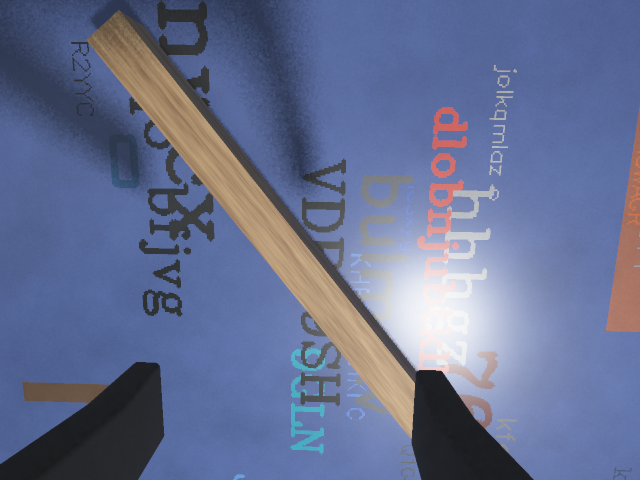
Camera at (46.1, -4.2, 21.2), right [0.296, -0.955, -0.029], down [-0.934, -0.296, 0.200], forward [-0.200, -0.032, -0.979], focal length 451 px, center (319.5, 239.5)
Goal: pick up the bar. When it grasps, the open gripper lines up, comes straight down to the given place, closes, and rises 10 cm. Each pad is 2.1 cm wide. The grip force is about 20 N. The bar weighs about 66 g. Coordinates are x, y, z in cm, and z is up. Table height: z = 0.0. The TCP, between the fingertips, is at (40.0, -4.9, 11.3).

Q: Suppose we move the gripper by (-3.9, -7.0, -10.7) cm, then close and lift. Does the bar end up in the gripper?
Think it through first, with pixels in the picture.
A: Open fingertips: (358, 391) and (482, 394)
Their height above the table: 0.6 cm
Way in: clear.
The fingers overlap it by 1.8 cm from their tips.
Width at the pads: 3.8 cm
Once gripped, the pads press on it head-on.
Weight: about 66 g
Center of mass: (304, 267), 8.3 cm horizontally from the middle of where it's gripped
The pads can hold that.
Answer: Yes.

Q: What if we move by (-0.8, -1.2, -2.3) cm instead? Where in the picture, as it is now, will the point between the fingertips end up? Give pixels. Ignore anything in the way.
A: (324, 395)

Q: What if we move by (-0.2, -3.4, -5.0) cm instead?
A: (392, 357)
